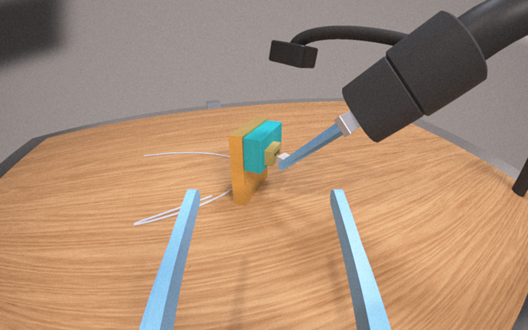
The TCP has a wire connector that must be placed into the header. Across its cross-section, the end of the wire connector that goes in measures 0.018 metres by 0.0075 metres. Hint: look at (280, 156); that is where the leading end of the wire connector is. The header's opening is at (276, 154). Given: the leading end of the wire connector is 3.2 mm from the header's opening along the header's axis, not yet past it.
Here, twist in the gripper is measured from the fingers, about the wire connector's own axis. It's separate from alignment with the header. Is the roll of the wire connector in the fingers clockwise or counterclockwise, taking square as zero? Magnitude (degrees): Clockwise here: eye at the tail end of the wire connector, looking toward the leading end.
Hard to tell from this view: probably between 18.0° clockwise and 14.0° counterclockwise. A closer look or another angle would help.

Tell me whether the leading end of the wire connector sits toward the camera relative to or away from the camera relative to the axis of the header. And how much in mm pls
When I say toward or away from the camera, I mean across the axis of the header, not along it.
Can't tell exactly from this view: probably between 9 mm toward and 9 mm away. I'd look again from closer, or from another side.

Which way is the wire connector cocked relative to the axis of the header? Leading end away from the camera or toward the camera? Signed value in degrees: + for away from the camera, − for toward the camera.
9.6

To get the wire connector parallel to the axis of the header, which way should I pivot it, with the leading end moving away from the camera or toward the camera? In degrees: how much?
toward, 9.6°

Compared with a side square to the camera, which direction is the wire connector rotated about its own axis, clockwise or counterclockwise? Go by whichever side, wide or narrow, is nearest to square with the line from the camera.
counterclockwise

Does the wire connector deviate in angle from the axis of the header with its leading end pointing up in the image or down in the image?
up

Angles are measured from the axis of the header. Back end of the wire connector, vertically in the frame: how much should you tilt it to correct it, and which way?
17.6°, up

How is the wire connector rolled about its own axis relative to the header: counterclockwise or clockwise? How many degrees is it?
Can't tell exactly from this view: somewhere between 21.0° clockwise and 12.0° counterclockwise. A closer look or another angle would help.

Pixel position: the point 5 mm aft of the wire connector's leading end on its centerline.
(283, 158)

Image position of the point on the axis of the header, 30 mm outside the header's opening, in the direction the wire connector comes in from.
(300, 158)

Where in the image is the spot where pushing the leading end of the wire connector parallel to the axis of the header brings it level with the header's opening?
(277, 156)
